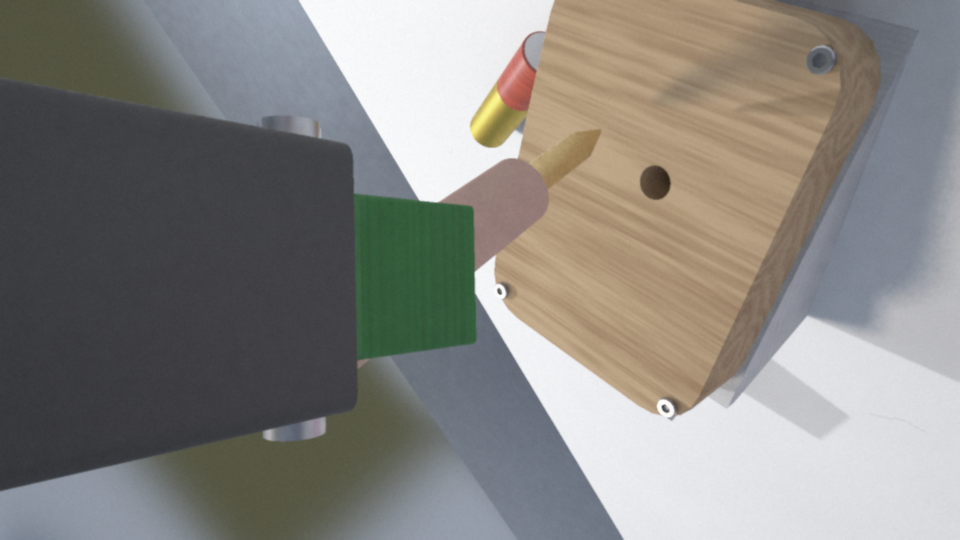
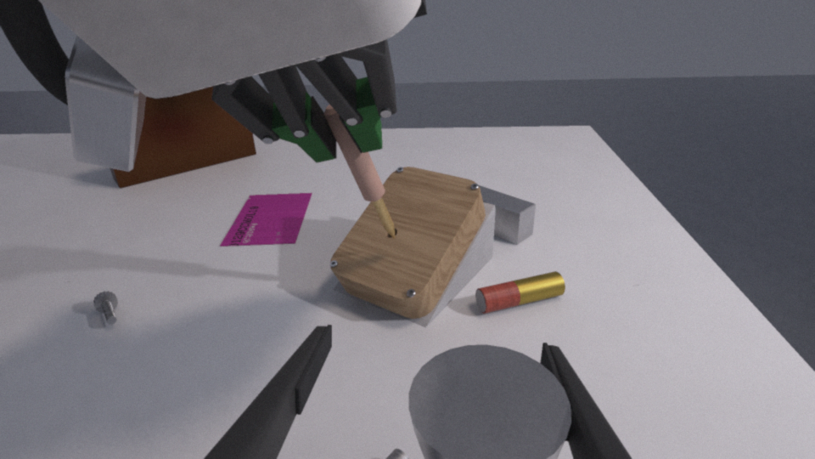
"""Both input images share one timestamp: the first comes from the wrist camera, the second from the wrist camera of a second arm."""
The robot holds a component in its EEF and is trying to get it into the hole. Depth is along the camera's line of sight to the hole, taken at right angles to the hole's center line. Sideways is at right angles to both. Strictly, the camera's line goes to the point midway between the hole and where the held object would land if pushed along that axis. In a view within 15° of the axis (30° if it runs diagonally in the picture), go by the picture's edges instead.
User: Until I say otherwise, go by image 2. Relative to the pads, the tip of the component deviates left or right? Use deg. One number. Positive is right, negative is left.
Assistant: 5

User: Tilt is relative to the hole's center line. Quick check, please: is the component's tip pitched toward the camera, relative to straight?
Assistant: Yes

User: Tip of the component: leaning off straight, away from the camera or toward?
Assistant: Toward

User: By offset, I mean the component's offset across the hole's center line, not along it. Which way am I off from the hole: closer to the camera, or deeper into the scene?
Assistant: Closer to the camera.
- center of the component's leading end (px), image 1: (599, 131)
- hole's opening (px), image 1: (654, 182)
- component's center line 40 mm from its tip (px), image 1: (485, 215)
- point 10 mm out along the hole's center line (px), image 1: (628, 190)
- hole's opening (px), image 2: (391, 232)
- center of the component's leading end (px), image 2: (394, 238)
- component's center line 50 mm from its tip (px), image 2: (359, 162)
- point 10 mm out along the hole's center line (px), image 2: (386, 222)
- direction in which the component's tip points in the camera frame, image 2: [0.34, 0.77, 0.54]
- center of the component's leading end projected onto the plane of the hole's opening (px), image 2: (399, 248)
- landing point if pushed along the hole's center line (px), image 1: (626, 126)

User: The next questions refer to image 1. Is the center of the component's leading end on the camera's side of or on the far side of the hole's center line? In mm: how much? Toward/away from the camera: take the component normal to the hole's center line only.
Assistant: far side, 4.3 mm

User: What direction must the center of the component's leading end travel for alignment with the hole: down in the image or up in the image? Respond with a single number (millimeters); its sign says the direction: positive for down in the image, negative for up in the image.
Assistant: 12.7

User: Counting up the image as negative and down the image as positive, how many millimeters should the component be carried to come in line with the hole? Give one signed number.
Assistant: +12.7 mm
